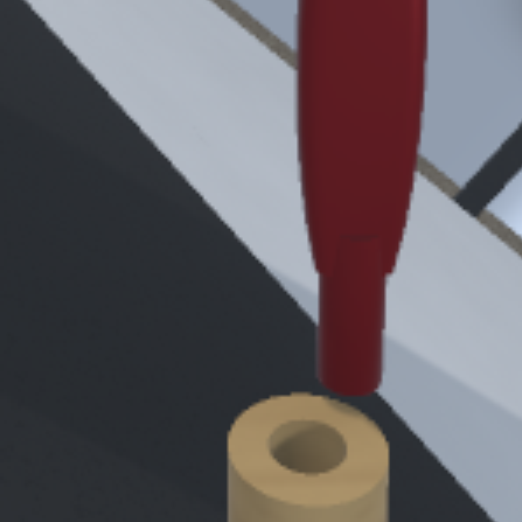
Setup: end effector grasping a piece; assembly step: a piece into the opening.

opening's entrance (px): x=307, y=445
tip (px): x=349, y=378
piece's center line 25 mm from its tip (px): x=360, y=34
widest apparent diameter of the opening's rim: 80 px
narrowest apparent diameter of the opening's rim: 54 px
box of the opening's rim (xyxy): [268, 419, 347, 474]
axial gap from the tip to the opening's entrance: 1.6 mm
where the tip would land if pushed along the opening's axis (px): x=348, y=398
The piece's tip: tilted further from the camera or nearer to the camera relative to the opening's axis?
nearer
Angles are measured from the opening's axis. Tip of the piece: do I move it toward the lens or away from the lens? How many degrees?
Away from the lens, 3°
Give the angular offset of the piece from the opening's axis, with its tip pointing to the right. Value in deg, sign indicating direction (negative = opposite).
0
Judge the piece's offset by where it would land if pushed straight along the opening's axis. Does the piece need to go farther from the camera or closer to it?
Closer to the camera, by 5.3 mm.
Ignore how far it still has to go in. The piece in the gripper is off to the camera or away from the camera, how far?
Away from the camera, 5.3 mm.
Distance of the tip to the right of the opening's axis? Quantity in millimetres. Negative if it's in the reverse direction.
+2.7
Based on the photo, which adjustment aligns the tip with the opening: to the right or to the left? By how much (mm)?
left, 2.7 mm
